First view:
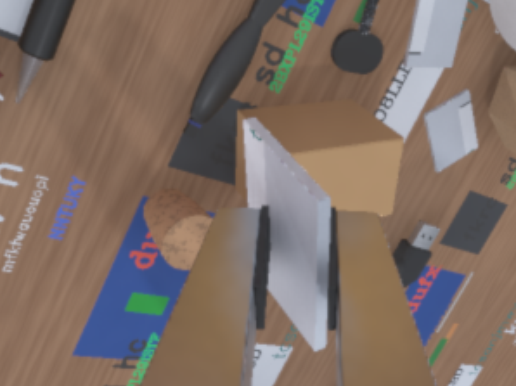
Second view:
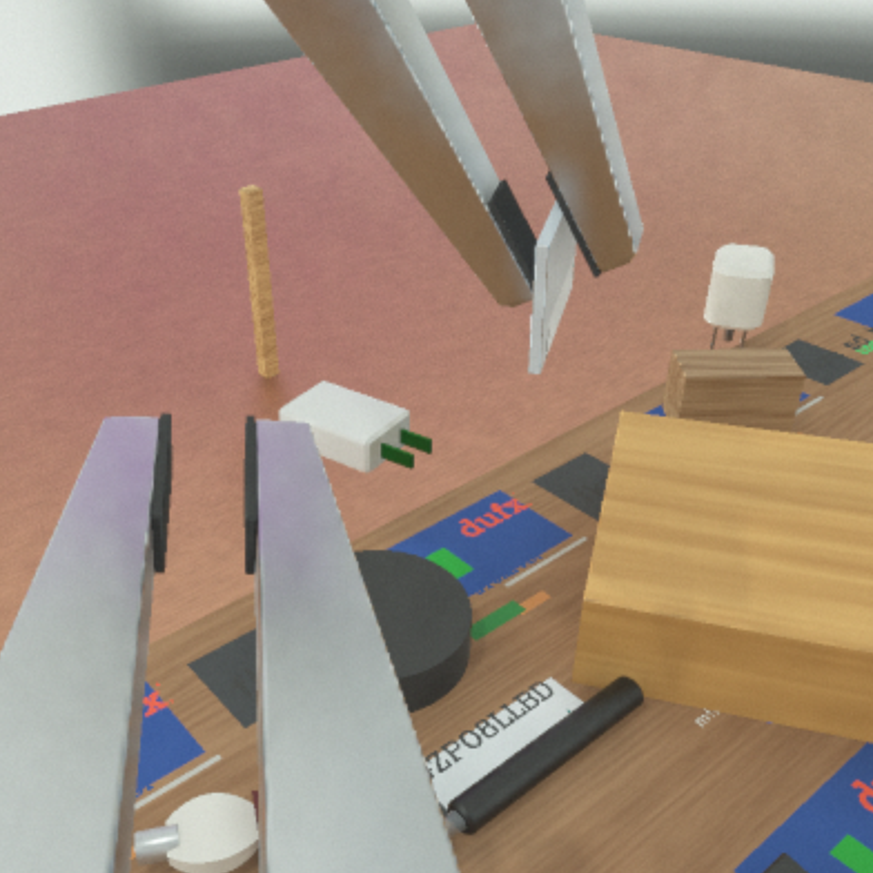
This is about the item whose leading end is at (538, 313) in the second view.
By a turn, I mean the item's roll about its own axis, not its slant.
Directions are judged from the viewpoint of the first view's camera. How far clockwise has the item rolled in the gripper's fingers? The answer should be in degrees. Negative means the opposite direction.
-30
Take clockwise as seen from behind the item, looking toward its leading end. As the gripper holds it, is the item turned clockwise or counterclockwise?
counterclockwise
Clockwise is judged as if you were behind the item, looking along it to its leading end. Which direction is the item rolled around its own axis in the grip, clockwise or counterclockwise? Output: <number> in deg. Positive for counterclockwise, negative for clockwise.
30
